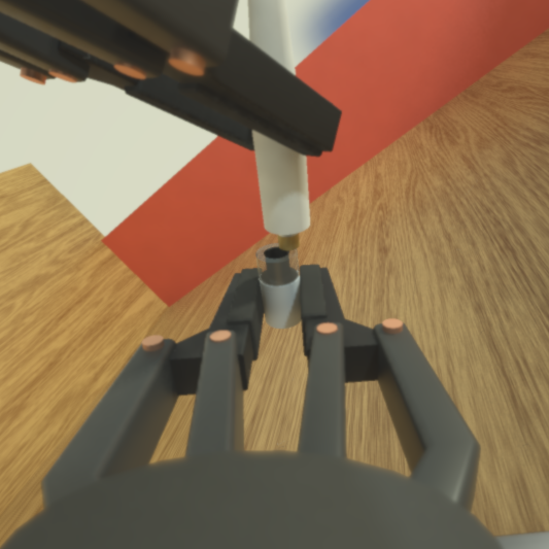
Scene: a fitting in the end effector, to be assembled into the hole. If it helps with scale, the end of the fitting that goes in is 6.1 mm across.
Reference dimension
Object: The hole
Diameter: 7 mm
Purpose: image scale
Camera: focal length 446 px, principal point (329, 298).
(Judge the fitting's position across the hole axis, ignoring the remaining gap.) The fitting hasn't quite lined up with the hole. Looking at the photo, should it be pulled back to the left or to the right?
It should be pulled back to the left.
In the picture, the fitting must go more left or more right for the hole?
More left
